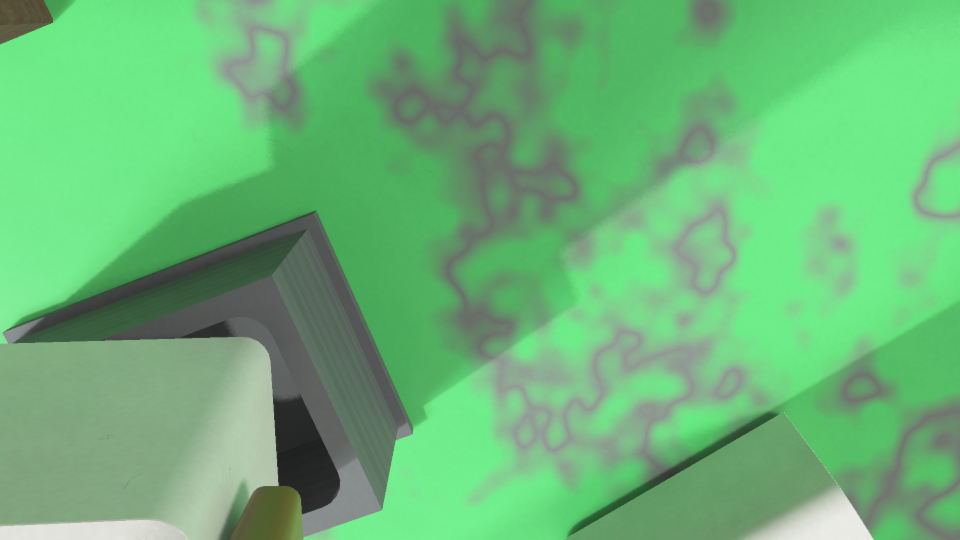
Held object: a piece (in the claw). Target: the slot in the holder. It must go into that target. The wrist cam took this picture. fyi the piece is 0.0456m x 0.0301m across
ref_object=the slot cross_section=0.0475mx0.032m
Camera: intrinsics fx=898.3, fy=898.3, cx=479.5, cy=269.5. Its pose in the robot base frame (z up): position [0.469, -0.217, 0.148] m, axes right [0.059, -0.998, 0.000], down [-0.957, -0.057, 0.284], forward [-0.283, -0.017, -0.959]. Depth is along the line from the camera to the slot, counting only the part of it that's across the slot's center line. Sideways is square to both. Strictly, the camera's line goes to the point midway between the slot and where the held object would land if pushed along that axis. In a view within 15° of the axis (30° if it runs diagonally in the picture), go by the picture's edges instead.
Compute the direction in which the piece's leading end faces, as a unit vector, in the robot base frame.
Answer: [-0.04, 0.08, -1.00]
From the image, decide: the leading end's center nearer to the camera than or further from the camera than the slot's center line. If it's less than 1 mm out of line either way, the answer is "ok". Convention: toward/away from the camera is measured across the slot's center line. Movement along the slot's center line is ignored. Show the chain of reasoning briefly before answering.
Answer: Leading end at (107, 444), slot at (158, 459)
Gap along the axis ≈ 6.9 mm
Pushed straight in, it lands at (126, 422)
Its miss has a component of 13.0 px nearer to the camera
Scale that way ≈ 6.1 px/mm
Offset = 13.0 / 6.1 = 2.1 mm
Answer: nearer
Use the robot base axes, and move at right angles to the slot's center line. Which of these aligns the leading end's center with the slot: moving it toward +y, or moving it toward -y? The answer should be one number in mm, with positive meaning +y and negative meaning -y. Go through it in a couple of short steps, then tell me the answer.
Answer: Move to the right ≈ 6.9 mm, along [-0.58, -0.81, 0.00]
Move further from the camera ≈ 2.1 mm, along [-0.81, 0.58, 0.00]
y: 6.9 × -0.81 + 2.1 × 0.58 = -4.4 mm
Answer: -4.4
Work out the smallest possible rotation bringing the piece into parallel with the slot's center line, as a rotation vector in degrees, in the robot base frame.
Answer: [-5, -2, 0]
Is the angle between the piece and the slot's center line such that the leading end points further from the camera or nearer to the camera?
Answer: further
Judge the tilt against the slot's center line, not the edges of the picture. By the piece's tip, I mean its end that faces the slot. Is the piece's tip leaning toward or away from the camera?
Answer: It's leaning away from the camera.
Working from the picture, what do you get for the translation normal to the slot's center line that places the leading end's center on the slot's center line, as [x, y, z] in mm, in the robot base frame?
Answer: [-5.7, -4.4, 0.0]
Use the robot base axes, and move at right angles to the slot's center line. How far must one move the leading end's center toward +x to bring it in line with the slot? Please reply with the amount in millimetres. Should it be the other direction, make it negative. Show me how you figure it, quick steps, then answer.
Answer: Move to the right ≈ 6.9 mm, along [-0.58, -0.81, 0.00]
Move further from the camera ≈ 2.1 mm, along [-0.81, 0.58, 0.00]
x: 6.9 × -0.58 + 2.1 × -0.81 = -5.7 mm
Answer: -5.7
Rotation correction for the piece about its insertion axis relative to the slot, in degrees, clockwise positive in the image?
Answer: -21
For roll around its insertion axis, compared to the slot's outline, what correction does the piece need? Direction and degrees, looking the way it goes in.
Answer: Counterclockwise 21°
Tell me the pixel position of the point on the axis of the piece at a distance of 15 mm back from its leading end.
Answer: (68, 498)
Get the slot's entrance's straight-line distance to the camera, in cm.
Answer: 14.3 cm
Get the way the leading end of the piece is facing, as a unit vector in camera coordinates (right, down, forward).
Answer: [-0.09, -0.25, 0.96]
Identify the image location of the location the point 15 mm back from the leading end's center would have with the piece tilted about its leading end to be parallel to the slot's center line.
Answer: (58, 502)
